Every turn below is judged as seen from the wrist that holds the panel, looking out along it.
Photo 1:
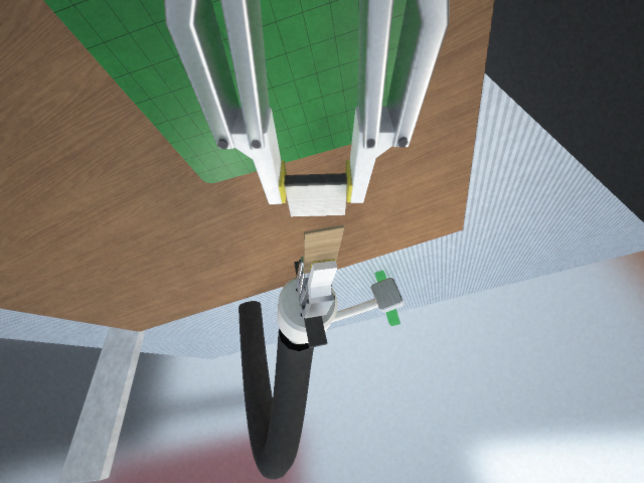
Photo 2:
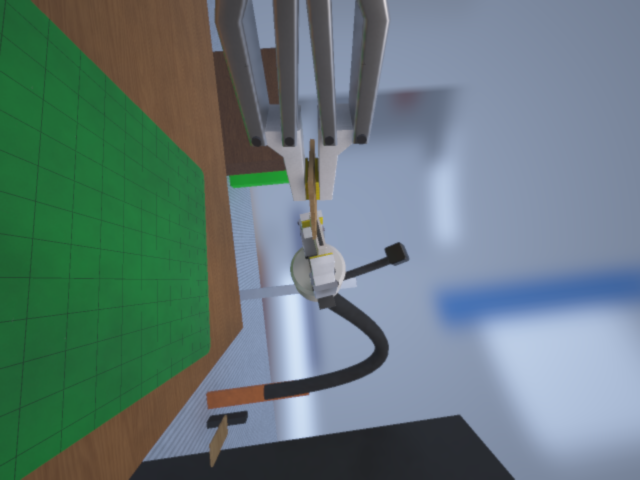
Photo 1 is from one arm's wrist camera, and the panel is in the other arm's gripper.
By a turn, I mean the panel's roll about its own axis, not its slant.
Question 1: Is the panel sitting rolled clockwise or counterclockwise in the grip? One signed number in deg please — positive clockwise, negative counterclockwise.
3
